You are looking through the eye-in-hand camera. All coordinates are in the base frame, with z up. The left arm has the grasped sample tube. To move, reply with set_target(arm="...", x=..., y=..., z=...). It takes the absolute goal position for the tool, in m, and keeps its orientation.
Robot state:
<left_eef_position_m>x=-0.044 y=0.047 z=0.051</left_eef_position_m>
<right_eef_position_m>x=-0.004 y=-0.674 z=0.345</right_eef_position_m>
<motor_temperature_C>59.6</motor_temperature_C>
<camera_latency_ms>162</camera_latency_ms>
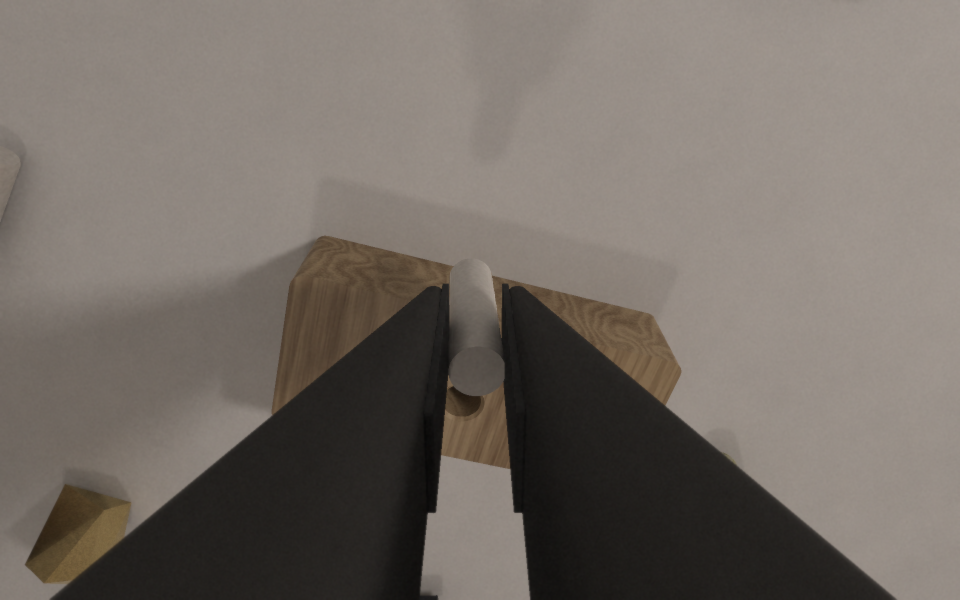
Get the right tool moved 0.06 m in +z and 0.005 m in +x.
set_target(arm="right", x=0.001, y=-0.674, z=0.405)
